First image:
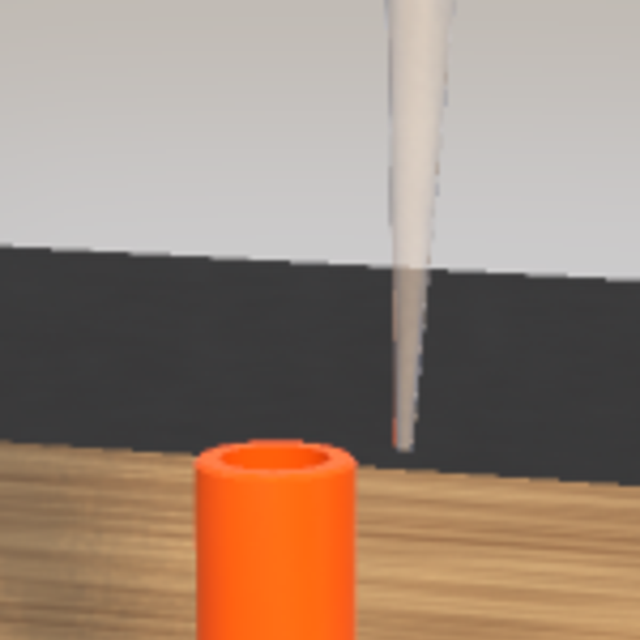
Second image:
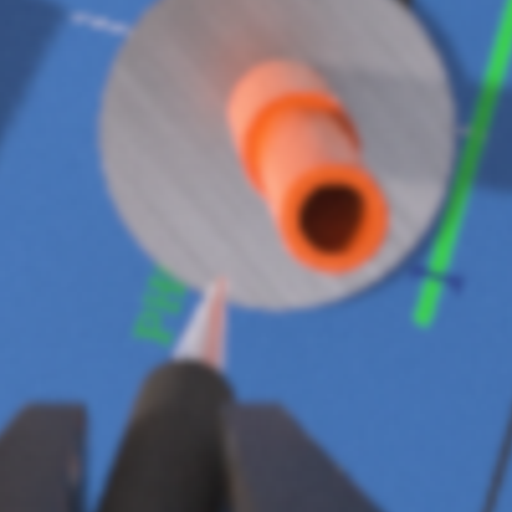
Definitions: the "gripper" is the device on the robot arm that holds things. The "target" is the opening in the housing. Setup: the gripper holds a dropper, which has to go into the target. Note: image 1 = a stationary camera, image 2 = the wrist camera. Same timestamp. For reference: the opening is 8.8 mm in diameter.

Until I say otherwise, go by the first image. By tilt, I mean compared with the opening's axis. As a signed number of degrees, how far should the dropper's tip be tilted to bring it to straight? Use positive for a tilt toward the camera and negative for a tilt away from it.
+6°

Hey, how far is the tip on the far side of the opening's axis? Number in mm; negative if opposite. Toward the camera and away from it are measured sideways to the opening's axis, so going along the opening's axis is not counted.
-10.7

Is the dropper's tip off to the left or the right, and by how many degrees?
The left, 2°

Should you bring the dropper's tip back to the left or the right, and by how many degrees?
The right, 2°
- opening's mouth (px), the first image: (274, 458)
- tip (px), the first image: (404, 448)
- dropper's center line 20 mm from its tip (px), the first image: (413, 194)
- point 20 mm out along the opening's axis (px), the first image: (273, 207)
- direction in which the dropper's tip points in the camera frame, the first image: [-0.02, 0.93, 0.36]
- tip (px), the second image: (221, 281)
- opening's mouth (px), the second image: (334, 218)
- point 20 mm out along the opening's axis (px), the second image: (353, 257)
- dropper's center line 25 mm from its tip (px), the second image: (205, 339)
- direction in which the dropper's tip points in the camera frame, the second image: [0.10, 0.00, 0.99]
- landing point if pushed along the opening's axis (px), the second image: (220, 274)
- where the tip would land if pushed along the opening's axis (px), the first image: (403, 488)
